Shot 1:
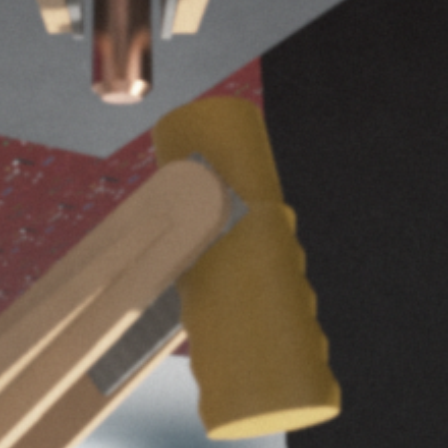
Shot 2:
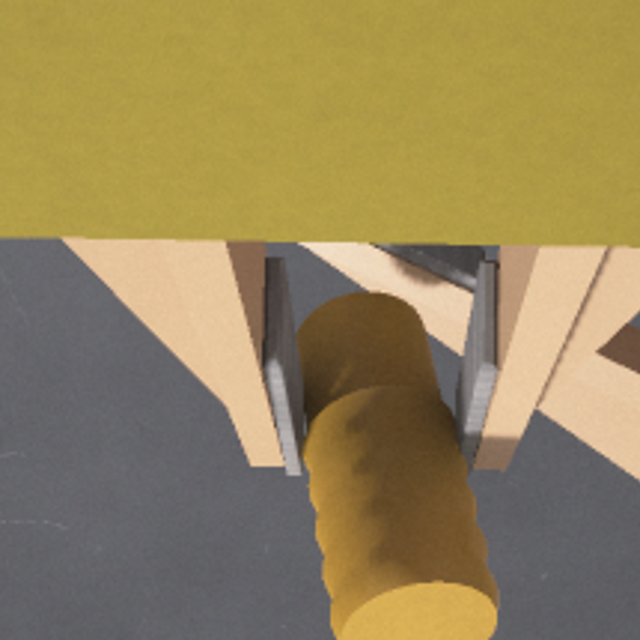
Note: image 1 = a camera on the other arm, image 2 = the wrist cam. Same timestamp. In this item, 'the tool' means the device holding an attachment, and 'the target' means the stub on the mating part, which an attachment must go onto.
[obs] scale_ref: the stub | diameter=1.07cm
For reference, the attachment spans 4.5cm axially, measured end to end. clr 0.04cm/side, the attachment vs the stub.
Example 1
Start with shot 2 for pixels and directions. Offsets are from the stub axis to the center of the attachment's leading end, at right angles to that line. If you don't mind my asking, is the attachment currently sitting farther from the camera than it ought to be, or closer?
farther
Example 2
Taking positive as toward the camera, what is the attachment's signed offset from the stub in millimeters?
-18.0 mm
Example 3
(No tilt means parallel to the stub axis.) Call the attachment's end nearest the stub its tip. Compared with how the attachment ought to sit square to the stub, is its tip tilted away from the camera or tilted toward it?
Toward it
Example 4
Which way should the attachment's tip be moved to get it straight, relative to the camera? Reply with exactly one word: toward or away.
away
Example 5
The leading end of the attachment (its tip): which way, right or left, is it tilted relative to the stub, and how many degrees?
Left, 11.1°
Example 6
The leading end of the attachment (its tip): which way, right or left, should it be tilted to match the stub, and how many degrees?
Right, 11.1°
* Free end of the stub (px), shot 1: (122, 98)
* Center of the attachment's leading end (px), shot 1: (205, 123)
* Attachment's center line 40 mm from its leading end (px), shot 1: (264, 384)
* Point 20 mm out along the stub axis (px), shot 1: (122, 211)
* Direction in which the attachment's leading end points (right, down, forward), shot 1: [-0.16, -0.88, 0.44]
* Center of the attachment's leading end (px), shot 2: (359, 341)
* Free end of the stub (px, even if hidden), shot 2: (259, 160)
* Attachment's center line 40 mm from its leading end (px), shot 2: (411, 592)
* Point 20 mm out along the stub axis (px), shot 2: (246, 232)
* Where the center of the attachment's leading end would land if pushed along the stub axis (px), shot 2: (360, 307)
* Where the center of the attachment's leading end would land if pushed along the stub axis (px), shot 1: (204, 66)
